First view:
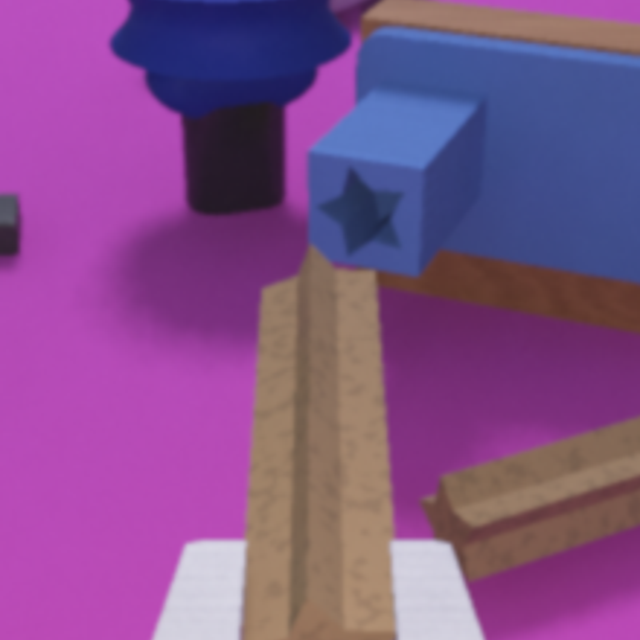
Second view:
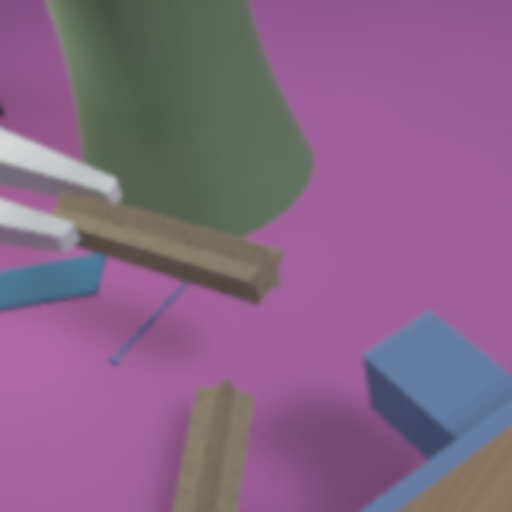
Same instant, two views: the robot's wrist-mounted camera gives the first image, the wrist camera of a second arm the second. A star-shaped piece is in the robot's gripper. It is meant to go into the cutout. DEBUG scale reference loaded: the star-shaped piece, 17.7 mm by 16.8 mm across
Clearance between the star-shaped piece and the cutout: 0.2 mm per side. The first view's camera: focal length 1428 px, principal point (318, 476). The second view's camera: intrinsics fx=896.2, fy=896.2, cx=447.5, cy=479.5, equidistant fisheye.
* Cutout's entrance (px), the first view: (363, 214)
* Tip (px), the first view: (321, 296)
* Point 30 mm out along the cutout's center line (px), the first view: (301, 283)
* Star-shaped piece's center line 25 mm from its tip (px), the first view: (321, 379)
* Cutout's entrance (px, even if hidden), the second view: (399, 359)
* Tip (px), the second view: (267, 274)
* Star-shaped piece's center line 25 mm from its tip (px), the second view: (199, 253)
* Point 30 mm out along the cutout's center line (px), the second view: (331, 301)
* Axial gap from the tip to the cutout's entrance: 45.5 mm
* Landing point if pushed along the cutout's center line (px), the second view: (367, 361)
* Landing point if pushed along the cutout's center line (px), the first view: (415, 187)
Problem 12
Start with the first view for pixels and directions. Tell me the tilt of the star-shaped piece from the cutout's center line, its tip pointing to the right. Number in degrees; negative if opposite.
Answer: -22
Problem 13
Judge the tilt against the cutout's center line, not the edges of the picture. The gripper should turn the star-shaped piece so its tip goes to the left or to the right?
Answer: So the tip goes to the right.
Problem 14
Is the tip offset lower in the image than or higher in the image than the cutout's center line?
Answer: Higher
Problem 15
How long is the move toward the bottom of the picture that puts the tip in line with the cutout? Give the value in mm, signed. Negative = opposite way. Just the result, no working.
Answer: 6.8
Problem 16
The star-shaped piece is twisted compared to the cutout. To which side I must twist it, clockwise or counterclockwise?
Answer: Counterclockwise
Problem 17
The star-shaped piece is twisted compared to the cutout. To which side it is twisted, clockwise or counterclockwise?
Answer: Clockwise
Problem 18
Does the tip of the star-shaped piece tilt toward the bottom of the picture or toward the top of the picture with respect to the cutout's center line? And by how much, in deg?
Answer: 0°
